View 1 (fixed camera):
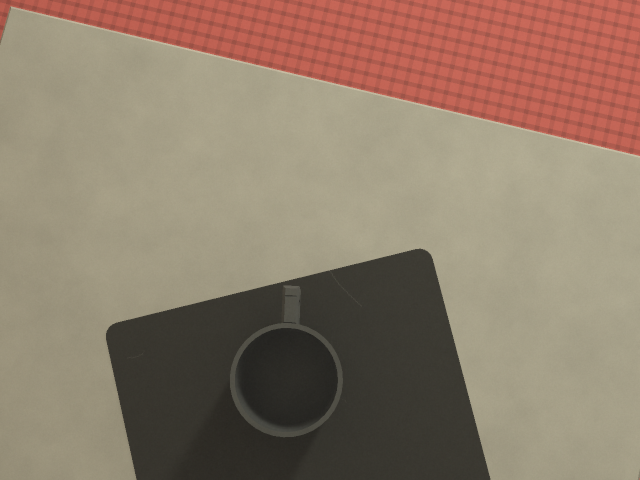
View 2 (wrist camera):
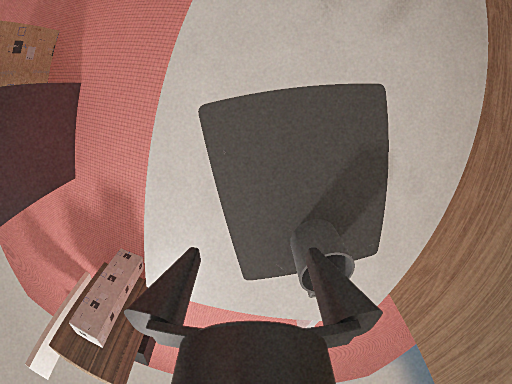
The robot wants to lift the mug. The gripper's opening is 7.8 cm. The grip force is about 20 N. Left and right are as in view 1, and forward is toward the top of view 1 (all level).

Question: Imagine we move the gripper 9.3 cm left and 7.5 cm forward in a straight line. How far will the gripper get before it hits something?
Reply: All the way
